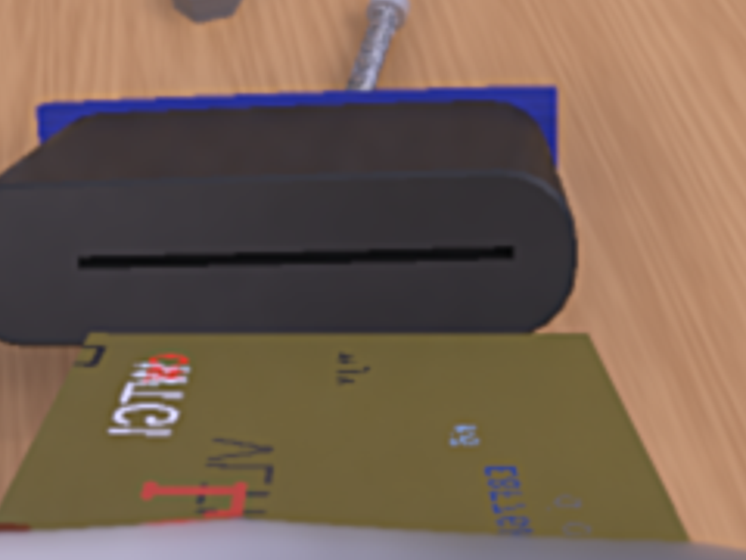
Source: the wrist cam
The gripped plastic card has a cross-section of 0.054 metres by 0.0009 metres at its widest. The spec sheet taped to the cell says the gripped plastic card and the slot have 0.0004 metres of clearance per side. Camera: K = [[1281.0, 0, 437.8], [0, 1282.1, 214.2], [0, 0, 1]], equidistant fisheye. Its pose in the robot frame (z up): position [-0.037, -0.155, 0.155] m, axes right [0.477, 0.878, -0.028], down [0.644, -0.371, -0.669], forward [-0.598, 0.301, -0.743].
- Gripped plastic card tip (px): (338, 338)
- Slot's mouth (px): (291, 258)
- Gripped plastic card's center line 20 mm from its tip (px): (337, 414)
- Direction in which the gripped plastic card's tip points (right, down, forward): [-0.07, -0.26, 0.96]
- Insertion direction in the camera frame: [0.01, -0.27, 0.96]
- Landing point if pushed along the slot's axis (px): (353, 274)
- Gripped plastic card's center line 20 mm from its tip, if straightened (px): (321, 415)

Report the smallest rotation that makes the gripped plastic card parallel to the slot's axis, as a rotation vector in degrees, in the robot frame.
[2, -1, -4]

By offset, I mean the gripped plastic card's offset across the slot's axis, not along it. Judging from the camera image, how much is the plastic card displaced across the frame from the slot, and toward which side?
7.9 mm toward the right

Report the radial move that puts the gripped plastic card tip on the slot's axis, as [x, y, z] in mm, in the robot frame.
[-4.6, -6.1, 1.9]

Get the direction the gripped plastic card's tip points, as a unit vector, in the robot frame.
[-0.78, 0.33, -0.54]

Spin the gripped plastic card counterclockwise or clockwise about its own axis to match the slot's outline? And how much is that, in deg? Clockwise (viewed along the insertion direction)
3° counterclockwise

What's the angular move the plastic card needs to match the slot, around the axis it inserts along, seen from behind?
3 degrees counterclockwise

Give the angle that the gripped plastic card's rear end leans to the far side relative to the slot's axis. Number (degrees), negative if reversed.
-2

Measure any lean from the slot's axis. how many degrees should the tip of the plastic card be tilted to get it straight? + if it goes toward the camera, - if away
+2°

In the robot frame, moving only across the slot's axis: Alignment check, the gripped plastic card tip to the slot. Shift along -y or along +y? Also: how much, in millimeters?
6.1 mm -y

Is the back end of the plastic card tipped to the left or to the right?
right

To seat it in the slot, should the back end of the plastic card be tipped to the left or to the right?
left
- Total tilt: 4°
